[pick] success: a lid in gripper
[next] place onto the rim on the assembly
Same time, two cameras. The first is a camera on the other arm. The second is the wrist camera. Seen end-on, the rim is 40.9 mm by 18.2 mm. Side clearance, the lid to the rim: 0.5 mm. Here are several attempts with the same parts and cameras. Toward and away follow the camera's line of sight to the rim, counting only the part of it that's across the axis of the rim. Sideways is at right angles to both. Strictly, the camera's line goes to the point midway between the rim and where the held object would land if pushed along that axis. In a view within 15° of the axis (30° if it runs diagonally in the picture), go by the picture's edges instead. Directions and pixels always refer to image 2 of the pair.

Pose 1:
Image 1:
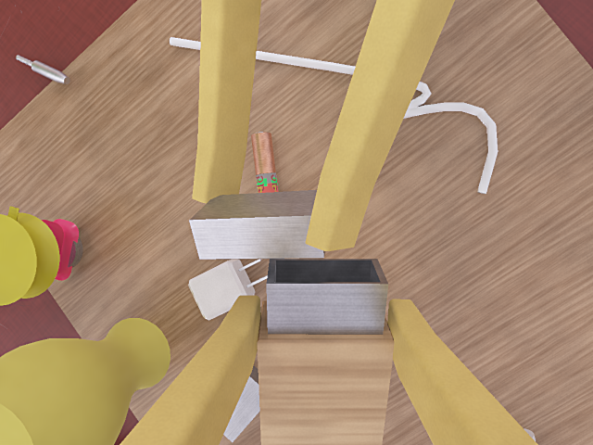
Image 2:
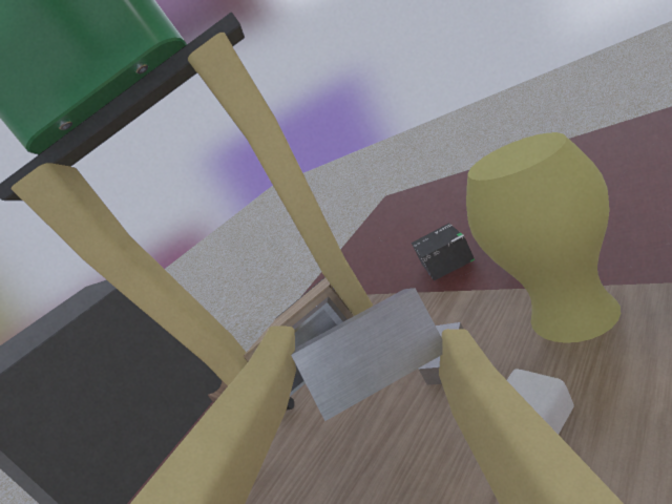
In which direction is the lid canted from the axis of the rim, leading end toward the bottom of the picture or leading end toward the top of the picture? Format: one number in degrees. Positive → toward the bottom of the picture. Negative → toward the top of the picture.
7
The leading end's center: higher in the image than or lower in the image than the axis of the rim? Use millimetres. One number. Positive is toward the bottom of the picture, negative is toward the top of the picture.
-4.4
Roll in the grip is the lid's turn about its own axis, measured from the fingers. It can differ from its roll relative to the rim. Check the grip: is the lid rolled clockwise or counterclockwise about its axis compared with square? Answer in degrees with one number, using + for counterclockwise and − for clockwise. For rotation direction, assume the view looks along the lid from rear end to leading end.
29
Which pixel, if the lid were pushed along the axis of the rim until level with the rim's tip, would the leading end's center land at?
(363, 344)
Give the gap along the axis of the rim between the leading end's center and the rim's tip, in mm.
5.2

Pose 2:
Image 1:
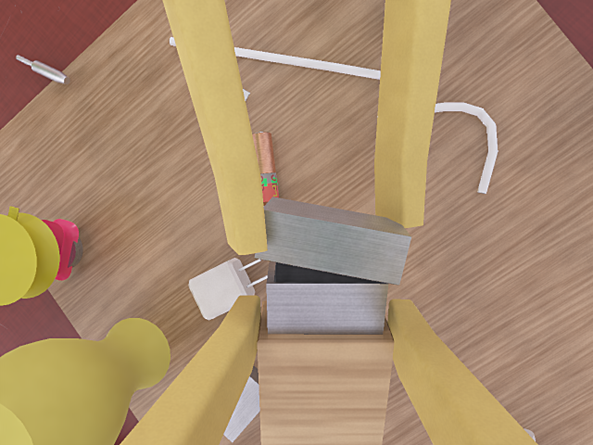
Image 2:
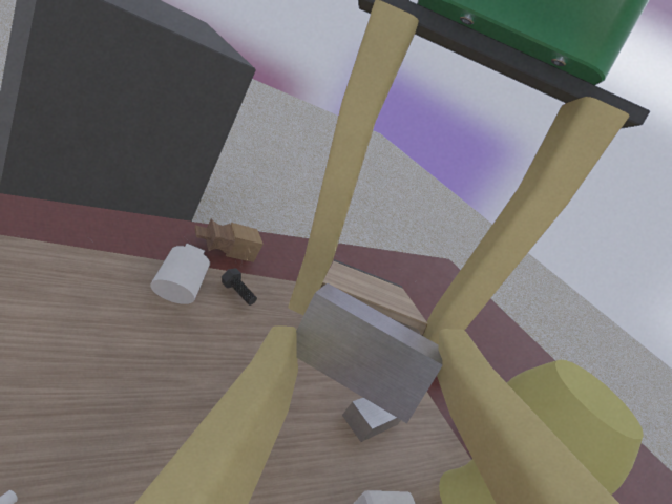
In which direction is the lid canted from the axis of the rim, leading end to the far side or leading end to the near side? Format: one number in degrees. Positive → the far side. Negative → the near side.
-3
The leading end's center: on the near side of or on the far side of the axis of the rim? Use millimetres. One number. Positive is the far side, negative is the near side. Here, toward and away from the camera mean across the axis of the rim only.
-2.7
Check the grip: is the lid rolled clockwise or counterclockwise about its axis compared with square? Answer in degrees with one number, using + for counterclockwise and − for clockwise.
-26
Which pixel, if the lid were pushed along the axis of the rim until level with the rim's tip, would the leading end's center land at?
(368, 337)
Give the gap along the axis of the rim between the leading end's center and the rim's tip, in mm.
5.8

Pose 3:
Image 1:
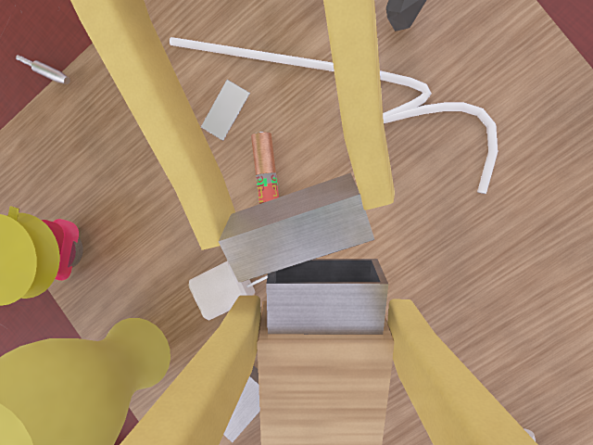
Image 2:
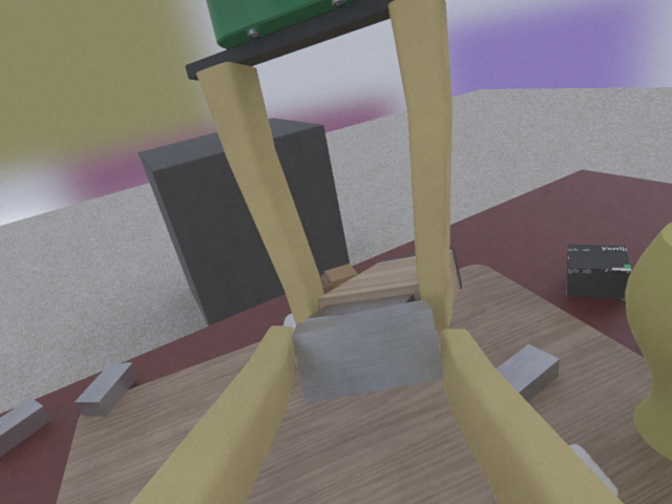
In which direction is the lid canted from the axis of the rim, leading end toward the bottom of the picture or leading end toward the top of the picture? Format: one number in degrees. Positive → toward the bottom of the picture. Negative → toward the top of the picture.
5
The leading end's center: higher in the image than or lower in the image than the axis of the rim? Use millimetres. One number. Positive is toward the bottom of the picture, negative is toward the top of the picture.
-1.6
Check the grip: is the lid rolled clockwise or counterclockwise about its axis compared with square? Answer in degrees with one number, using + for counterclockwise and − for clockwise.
12
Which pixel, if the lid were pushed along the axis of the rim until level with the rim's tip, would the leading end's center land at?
(374, 334)
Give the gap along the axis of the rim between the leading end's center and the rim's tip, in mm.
9.5

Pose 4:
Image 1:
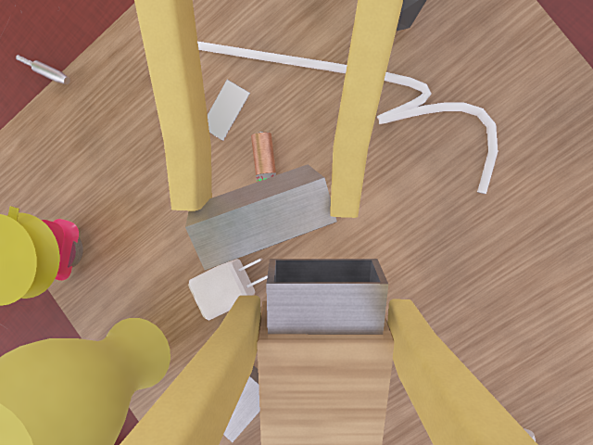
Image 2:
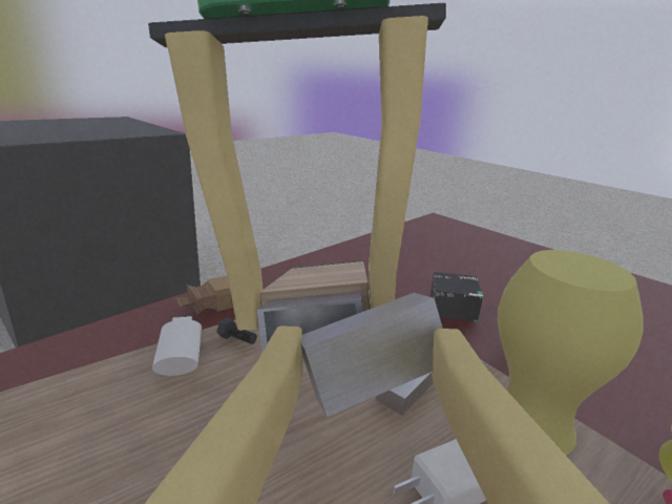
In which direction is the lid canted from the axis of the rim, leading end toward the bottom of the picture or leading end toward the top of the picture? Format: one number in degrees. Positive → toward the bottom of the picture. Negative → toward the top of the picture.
2
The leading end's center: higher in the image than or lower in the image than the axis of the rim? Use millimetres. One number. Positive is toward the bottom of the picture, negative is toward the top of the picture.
2.9
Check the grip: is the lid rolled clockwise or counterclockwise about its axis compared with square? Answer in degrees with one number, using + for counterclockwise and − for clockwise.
18
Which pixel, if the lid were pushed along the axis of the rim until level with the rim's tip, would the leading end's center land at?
(365, 335)
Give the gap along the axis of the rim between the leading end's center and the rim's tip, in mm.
12.0

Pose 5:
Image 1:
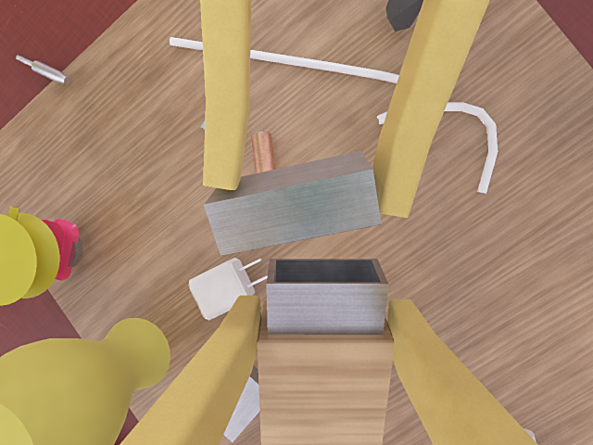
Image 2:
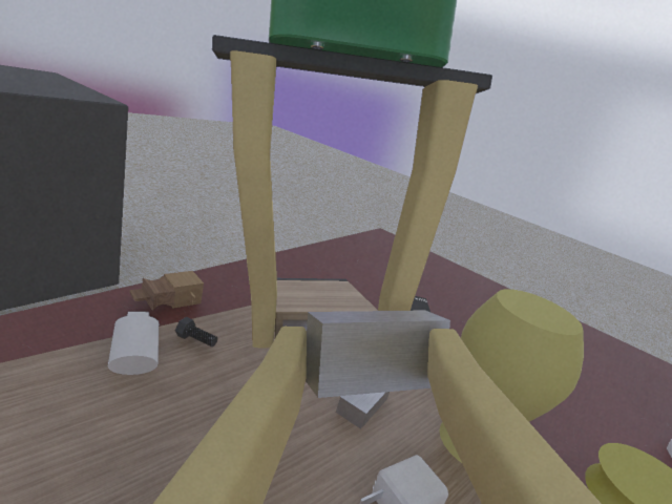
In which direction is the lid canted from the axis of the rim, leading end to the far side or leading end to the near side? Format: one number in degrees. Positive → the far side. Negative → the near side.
-7
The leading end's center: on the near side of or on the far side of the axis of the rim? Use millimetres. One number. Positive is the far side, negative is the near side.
-5.1
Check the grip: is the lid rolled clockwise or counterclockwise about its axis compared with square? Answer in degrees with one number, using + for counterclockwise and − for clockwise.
-4
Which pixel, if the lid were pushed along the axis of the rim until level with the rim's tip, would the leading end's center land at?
(356, 327)
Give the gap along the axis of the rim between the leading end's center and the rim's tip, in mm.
21.9
